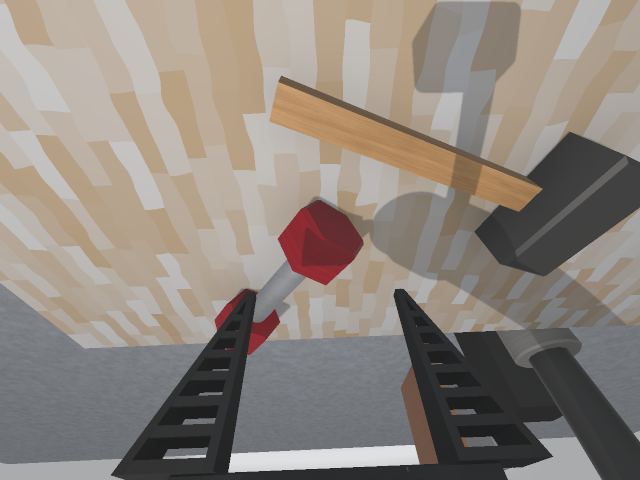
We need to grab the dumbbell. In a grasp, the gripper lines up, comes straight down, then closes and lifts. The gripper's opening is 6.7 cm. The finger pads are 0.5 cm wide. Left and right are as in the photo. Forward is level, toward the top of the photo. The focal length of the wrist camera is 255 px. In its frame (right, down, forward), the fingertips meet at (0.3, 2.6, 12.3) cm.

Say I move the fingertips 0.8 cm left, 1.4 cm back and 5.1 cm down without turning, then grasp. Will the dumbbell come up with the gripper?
No

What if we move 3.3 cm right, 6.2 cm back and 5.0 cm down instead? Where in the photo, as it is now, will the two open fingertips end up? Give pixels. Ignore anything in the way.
(320, 290) and (405, 289)

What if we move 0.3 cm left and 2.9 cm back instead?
(258, 327) and (379, 324)

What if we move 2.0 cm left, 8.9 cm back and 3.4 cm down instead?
(256, 329) and (339, 327)

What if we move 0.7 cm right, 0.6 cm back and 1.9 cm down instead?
(275, 272) and (396, 270)

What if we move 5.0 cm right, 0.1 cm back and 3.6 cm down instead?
(350, 244) and (460, 243)

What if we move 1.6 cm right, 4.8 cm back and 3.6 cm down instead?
(298, 294) and (391, 292)

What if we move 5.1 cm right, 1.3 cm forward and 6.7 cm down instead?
(347, 195) and (449, 195)

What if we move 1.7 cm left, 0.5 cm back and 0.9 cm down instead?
(227, 286) and (356, 284)
